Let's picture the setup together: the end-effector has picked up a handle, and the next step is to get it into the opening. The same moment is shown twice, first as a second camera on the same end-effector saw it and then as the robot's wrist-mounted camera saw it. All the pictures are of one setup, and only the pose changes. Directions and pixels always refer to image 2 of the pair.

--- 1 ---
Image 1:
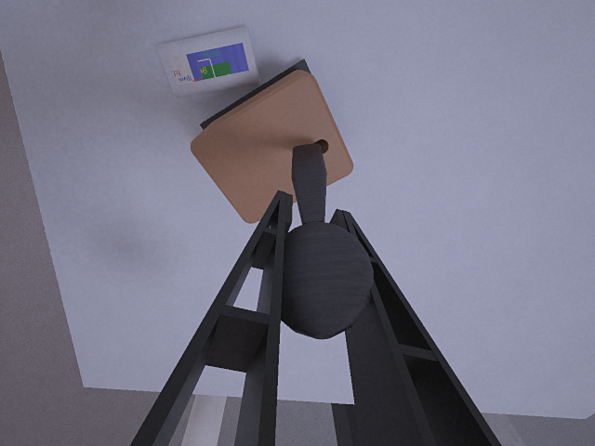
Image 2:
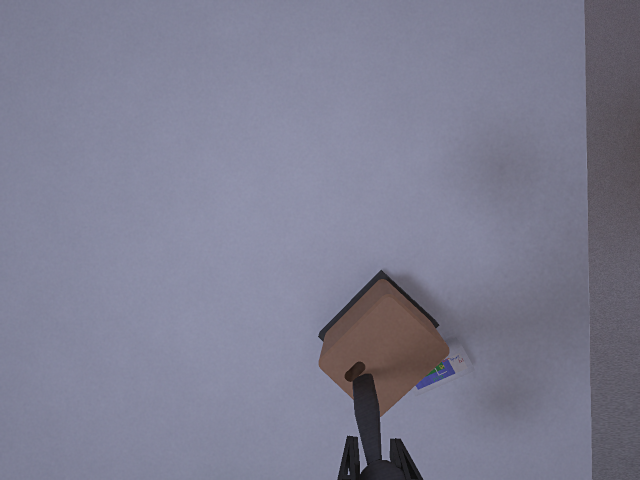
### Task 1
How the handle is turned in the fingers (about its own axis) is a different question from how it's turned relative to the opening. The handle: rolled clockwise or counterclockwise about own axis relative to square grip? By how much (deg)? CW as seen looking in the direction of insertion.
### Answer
27° counterclockwise
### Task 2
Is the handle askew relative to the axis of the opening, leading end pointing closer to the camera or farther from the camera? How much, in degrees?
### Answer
3° farther
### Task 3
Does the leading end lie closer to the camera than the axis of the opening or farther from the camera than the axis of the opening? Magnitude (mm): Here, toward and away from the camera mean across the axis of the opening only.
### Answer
2 mm farther
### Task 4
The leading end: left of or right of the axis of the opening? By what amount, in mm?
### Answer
5 mm right
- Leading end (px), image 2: (362, 377)
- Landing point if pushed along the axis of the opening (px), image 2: (362, 374)

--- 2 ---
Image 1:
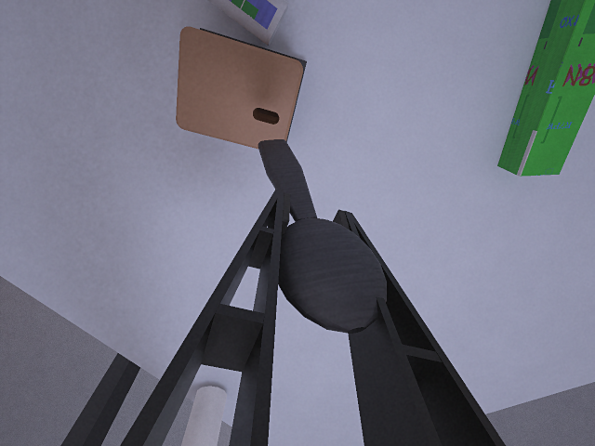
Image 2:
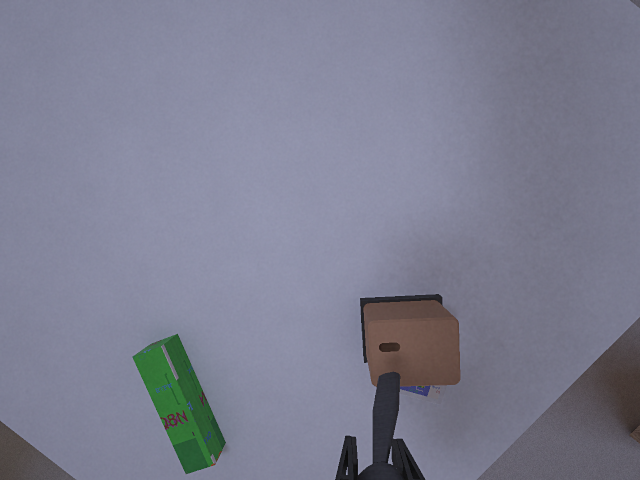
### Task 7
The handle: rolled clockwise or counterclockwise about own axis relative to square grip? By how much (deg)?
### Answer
20° counterclockwise
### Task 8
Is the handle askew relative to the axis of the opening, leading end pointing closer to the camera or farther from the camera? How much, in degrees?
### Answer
5° farther
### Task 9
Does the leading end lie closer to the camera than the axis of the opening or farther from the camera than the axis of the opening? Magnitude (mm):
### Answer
7 mm closer
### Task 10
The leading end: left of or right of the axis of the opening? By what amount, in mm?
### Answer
7 mm left
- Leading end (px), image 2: (389, 374)
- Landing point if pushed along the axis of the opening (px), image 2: (379, 342)

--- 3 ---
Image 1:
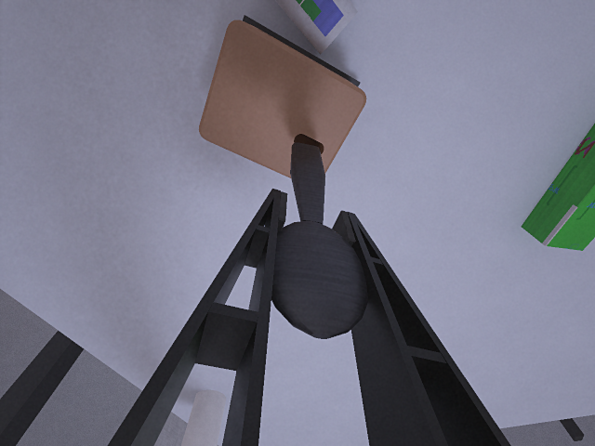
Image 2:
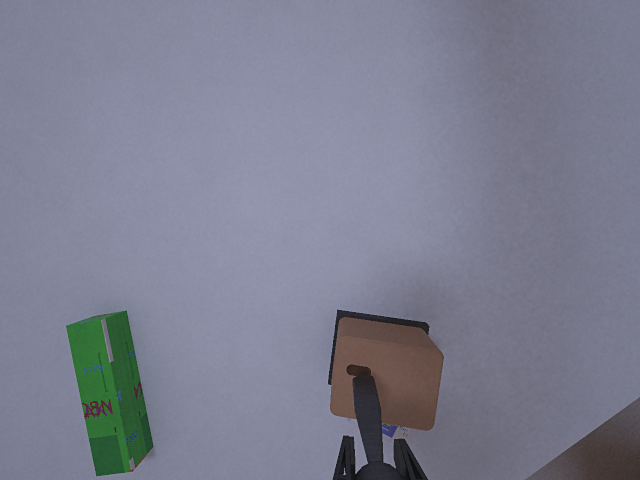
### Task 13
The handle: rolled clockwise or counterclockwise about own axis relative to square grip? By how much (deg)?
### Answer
8° counterclockwise
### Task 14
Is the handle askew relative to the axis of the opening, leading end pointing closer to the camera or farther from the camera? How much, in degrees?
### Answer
0°
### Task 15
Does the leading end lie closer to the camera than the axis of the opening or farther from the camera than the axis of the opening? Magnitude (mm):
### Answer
1 mm farther
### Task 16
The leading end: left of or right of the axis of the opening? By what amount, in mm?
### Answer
3 mm right
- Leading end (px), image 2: (362, 377)
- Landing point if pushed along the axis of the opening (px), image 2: (362, 371)
